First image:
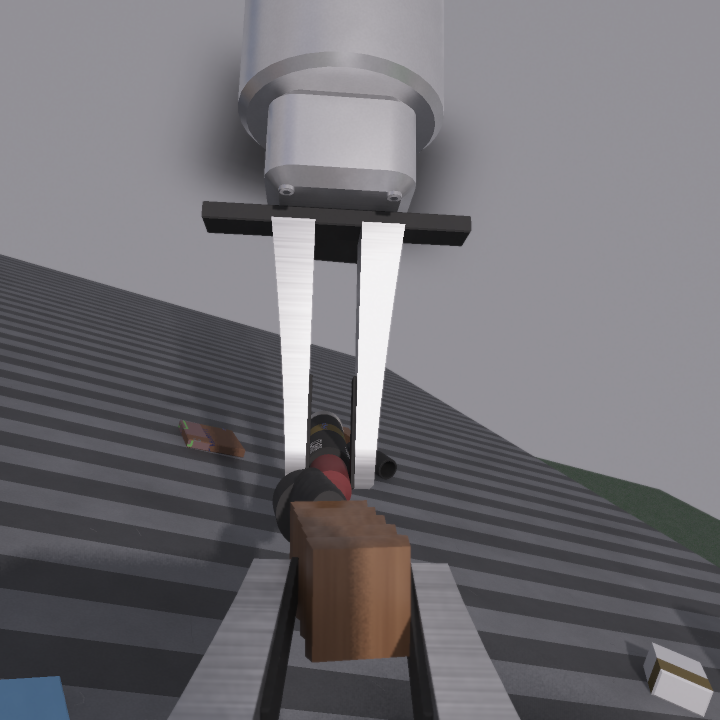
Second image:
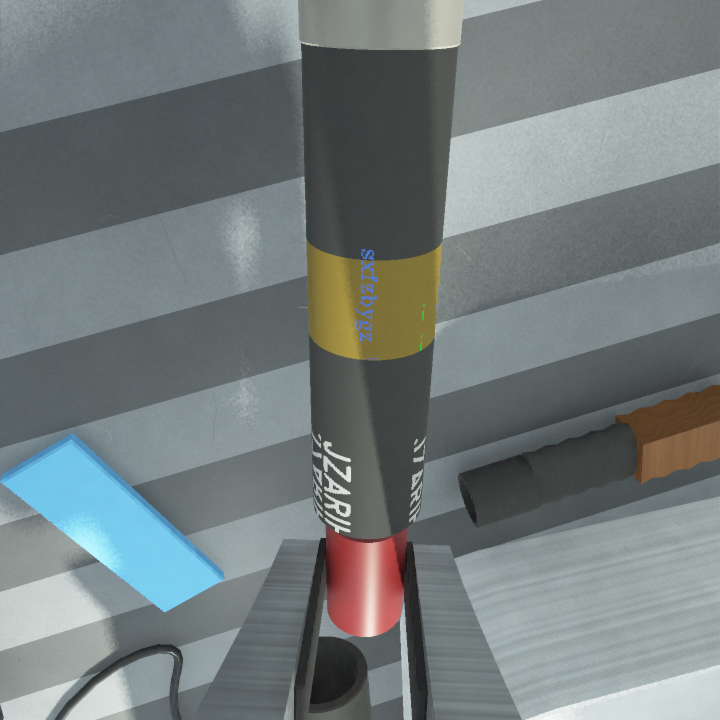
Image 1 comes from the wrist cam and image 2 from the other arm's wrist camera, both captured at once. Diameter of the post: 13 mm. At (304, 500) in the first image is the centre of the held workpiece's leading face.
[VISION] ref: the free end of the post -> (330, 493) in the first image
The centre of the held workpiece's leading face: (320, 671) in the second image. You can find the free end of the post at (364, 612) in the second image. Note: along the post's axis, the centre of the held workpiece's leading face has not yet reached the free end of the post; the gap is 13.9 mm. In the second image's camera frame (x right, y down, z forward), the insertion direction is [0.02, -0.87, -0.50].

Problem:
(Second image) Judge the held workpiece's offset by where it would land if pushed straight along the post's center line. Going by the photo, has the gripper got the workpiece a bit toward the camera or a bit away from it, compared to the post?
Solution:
A bit toward the camera, 2 mm.
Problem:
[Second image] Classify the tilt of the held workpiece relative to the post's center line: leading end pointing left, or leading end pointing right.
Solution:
Left
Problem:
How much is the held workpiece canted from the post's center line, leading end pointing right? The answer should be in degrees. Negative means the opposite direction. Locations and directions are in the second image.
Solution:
-4.8
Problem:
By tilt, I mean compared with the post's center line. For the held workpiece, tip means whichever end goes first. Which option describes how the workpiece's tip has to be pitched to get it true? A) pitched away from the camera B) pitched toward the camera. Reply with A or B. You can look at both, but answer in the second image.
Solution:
B
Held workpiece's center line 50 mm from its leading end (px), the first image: (326, 540)
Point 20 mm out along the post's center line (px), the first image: (332, 515)
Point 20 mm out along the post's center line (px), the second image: (362, 683)
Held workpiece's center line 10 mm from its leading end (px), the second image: (325, 711)
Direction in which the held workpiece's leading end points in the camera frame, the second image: [-0.07, -0.93, -0.37]
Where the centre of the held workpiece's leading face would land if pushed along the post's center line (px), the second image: (318, 620)
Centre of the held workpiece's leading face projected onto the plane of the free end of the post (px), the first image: (304, 486)
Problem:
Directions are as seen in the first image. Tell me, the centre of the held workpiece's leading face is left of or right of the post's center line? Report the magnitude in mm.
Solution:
Left, 8 mm
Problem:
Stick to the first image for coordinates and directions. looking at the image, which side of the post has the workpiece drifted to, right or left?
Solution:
left
